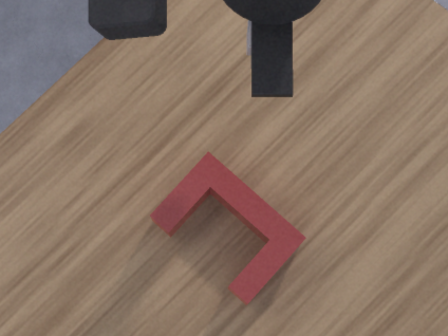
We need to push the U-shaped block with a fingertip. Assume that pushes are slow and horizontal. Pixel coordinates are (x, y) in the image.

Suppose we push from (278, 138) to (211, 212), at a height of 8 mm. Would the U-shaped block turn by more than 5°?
Yes
